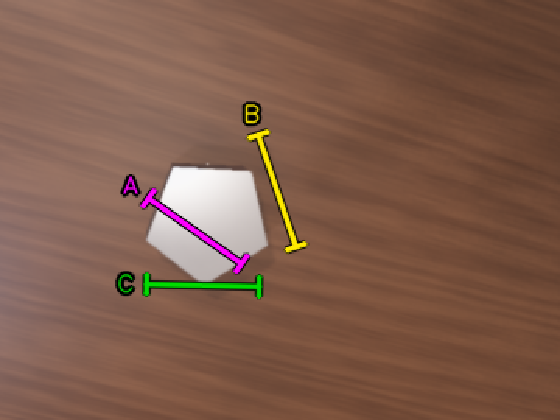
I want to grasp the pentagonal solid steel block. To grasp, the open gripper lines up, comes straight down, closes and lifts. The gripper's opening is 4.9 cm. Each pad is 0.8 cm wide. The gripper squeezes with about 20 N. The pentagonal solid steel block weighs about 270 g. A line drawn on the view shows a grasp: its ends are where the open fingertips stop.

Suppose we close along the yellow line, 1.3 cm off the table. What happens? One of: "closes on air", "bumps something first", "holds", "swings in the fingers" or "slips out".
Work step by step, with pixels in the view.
Open fingertips: [258, 135] and [295, 246]
Way in: clear.
Between the pads: nothing. They close 0.4 cm to the side of it.
Answer: closes on air
